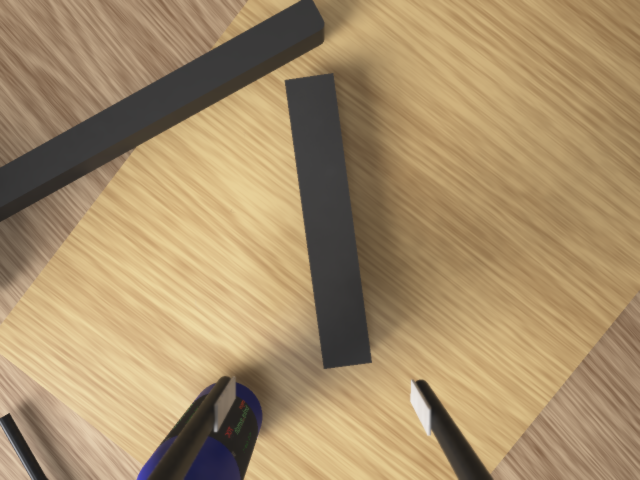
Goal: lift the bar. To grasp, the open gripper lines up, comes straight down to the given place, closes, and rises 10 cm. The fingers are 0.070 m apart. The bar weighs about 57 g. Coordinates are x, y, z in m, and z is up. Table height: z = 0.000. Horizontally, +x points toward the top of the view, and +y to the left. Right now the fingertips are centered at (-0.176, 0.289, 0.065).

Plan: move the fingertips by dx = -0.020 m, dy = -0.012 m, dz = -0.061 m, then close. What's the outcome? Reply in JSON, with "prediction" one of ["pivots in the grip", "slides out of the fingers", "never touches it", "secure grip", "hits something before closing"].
{"prediction": "never touches it"}

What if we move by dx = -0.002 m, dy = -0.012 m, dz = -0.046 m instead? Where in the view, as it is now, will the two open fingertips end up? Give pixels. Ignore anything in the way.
(278, 355) and (412, 357)

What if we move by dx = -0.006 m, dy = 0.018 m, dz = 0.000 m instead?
(190, 401) and (364, 404)

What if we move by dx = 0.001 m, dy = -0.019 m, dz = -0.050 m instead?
(293, 347) and (424, 349)

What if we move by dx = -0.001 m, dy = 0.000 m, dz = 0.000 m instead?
(235, 389) and (410, 392)
